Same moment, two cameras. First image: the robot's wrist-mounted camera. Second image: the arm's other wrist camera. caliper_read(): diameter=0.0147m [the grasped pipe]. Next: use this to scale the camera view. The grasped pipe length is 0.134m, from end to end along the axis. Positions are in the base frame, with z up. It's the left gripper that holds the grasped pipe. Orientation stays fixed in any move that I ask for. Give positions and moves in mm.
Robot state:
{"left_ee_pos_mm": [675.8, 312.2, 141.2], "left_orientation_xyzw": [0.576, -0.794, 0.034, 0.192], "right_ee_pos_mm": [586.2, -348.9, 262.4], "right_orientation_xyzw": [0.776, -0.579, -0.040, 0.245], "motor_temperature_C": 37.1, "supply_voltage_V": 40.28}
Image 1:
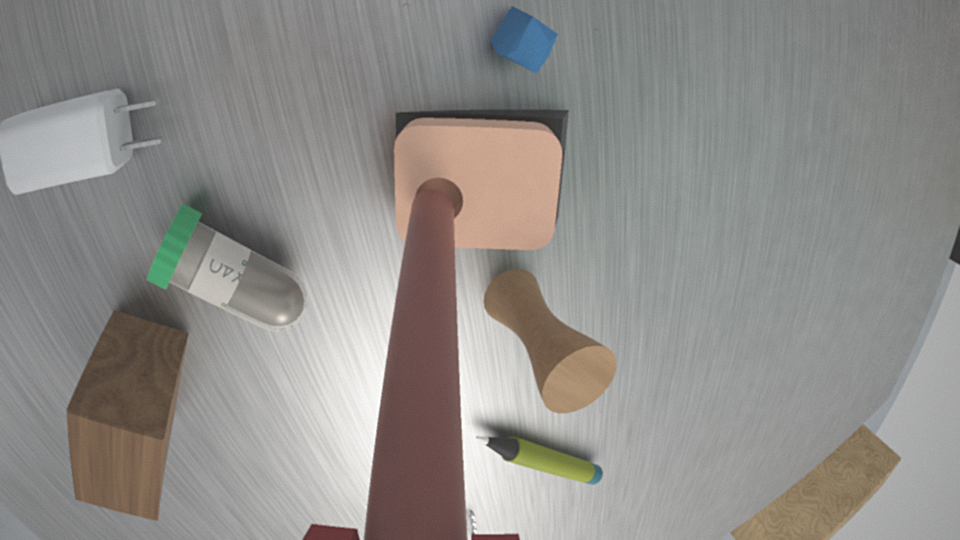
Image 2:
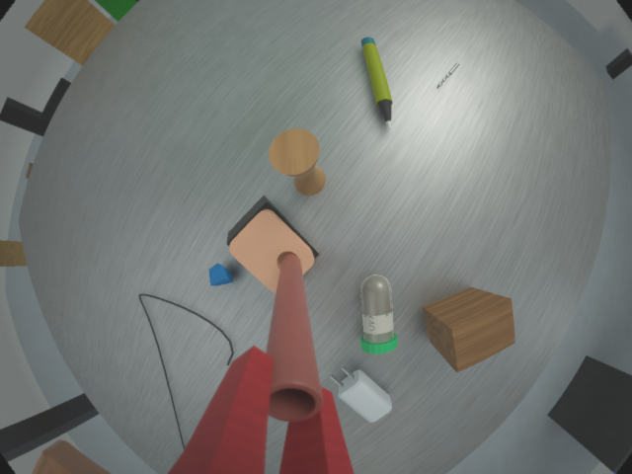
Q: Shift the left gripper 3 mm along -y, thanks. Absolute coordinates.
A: [675.8, 309.2, 141.2]
